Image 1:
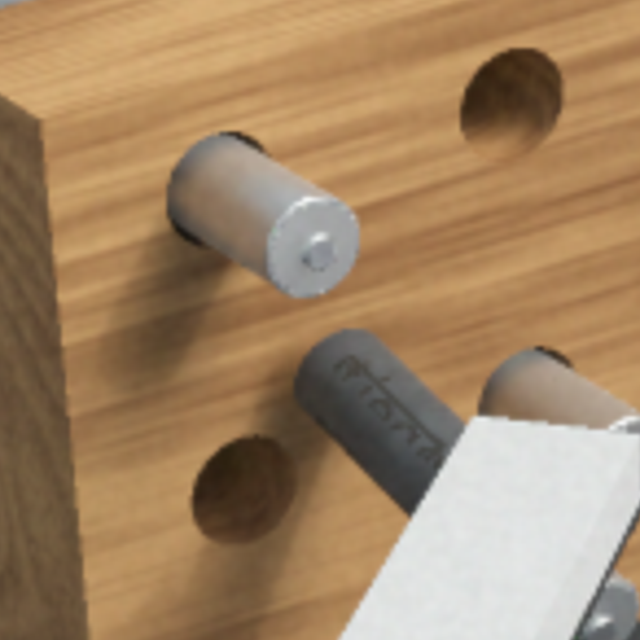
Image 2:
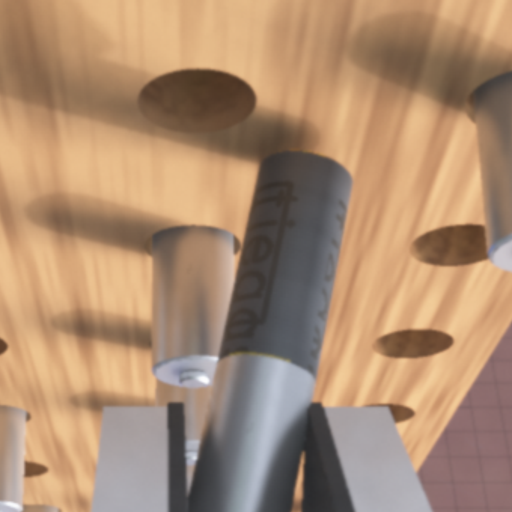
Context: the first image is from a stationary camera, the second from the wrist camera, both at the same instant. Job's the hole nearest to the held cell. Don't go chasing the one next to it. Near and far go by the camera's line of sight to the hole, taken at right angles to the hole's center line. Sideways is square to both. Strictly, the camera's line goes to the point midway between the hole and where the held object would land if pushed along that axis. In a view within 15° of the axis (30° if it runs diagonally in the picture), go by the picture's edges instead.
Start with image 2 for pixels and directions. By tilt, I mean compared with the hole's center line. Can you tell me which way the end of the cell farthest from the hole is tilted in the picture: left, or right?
Left
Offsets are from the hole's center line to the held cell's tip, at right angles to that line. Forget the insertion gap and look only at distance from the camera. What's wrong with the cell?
Too far from the camera.
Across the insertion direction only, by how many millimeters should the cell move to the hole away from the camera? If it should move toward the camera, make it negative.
-10.8 mm
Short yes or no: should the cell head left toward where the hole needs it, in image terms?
Yes
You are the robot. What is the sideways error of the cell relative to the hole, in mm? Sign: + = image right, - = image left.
+11.4 mm
